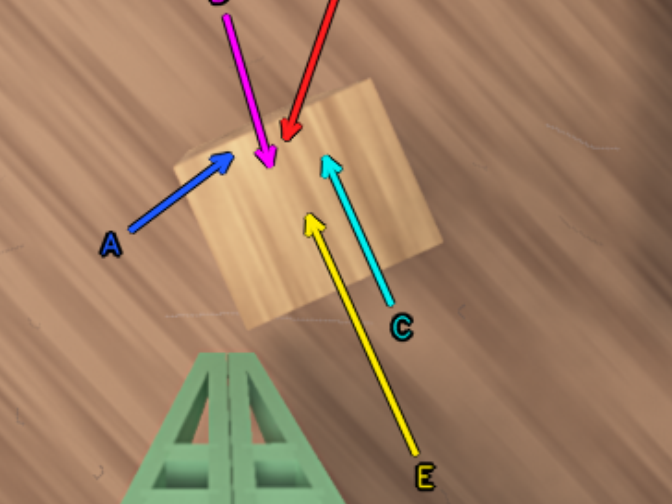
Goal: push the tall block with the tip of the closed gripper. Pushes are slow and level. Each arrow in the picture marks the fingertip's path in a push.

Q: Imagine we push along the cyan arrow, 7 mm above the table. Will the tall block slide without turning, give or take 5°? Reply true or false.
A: false
